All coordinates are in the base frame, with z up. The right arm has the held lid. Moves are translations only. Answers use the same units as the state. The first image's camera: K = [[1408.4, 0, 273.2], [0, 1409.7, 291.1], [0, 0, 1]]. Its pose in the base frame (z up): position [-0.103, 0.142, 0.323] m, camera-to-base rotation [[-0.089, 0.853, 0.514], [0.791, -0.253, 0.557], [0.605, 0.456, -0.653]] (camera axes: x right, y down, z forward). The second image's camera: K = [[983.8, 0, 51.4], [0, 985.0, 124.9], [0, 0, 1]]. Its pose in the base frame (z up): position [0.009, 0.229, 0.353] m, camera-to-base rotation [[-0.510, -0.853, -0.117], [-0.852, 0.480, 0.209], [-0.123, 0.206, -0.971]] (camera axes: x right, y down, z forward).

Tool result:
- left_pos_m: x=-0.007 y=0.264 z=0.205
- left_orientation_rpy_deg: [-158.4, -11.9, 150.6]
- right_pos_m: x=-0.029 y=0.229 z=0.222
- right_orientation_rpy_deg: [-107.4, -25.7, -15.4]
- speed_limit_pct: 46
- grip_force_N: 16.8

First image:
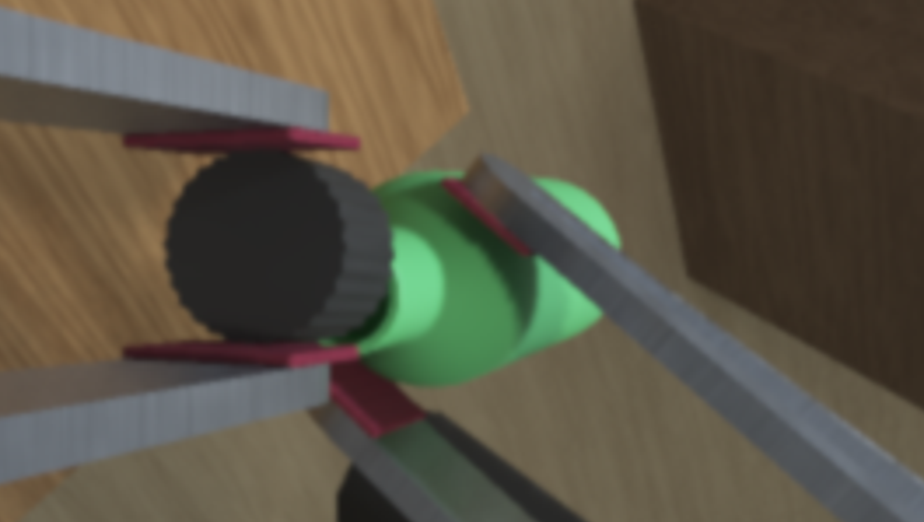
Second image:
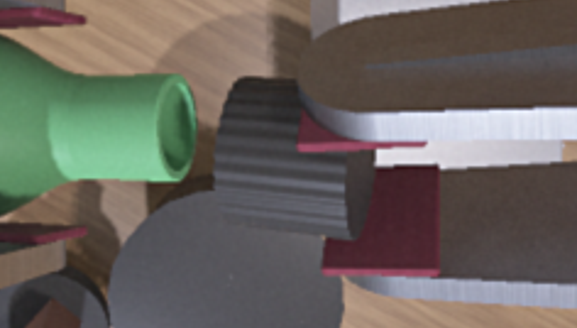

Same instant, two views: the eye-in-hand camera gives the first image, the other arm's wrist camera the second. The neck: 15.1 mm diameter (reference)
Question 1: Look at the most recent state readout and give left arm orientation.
[-158.4, -11.9, 150.6]
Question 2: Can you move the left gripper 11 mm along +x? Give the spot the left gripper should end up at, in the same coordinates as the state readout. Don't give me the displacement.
x=0.004 y=0.264 z=0.205
